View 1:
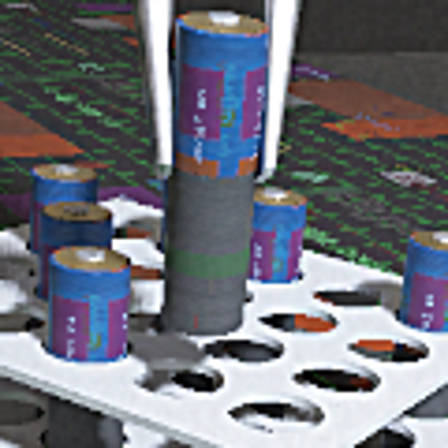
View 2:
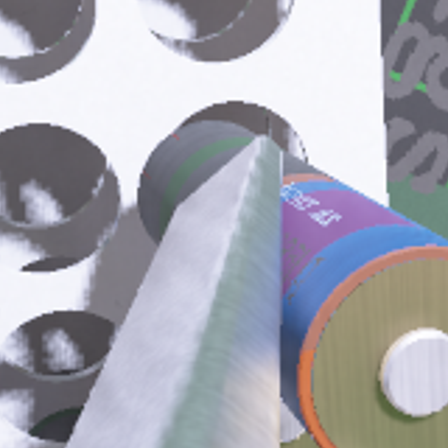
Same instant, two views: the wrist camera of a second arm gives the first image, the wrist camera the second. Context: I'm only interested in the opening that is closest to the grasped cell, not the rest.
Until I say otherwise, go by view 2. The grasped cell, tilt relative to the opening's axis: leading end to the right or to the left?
Left
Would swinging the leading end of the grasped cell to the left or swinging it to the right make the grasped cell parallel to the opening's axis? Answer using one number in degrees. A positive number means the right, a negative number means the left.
+4.0
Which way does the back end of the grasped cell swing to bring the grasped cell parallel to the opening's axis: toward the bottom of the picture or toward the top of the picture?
Down
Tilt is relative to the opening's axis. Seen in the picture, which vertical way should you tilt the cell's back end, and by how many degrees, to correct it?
Down, 2.9°
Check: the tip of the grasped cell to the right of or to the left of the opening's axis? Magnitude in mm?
Left, 5.4 mm
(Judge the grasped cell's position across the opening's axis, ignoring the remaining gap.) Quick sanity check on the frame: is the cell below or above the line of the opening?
Above
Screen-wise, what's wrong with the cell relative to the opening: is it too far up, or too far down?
It's too far up on the screen.
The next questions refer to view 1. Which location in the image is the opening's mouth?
(177, 377)
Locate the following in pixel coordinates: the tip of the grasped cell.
(202, 320)
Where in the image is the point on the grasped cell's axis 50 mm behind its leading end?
(217, 97)
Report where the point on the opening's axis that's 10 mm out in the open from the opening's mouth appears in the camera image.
(180, 335)
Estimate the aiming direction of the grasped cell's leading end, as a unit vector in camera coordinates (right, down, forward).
[-0.09, 0.87, 0.49]
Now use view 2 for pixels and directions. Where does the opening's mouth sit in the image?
(234, 178)
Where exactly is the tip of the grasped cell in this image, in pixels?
(210, 193)
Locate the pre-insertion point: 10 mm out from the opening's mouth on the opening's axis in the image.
(248, 196)
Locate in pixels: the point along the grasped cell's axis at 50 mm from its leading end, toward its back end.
(348, 309)
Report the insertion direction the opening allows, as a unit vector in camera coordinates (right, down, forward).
[-0.24, -0.32, 0.92]
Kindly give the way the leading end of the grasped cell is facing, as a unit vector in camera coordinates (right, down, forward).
[-0.31, -0.26, 0.91]
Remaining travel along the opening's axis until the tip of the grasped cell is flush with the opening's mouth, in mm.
12.8 mm
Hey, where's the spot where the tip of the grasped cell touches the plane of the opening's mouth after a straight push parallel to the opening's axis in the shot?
(194, 169)
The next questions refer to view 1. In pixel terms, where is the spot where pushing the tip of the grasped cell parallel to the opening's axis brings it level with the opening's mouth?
(198, 373)
